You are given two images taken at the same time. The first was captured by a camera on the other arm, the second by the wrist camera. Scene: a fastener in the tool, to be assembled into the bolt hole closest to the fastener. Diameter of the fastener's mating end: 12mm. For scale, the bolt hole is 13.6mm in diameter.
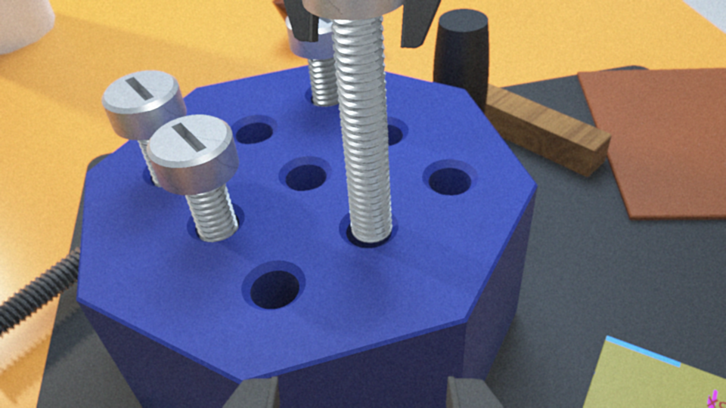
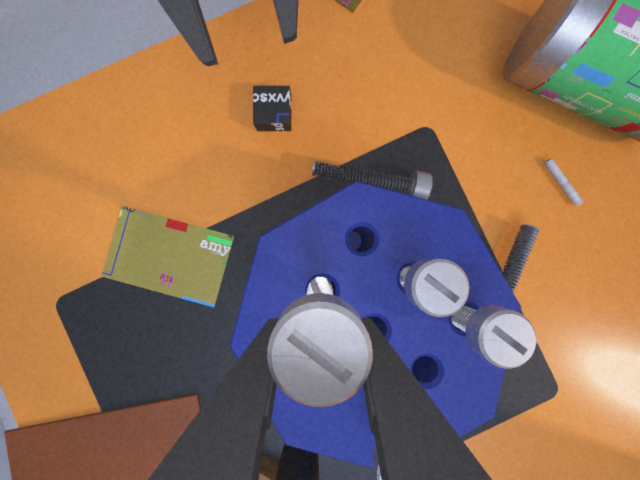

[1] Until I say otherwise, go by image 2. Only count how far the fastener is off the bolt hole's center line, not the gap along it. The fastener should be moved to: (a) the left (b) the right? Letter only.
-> b

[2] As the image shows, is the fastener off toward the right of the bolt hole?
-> No

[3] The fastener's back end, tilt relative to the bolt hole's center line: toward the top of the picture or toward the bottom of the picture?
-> down

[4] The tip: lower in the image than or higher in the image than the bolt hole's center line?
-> higher

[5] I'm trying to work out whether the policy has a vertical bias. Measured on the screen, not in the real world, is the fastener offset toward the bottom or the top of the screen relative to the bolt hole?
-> Top
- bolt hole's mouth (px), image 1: [368, 226]
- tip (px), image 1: [371, 229]
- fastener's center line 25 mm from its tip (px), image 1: [366, 161]
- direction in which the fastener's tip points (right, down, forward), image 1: [0.06, 0.75, 0.66]
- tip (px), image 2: [319, 288]
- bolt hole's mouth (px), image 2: [322, 290]
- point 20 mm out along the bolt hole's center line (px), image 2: [322, 298]
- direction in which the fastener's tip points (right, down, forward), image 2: [0.00, 0.00, 1.00]
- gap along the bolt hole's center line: 0.3 mm
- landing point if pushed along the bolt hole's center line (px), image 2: [319, 288]
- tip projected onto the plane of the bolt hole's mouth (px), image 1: [371, 230]
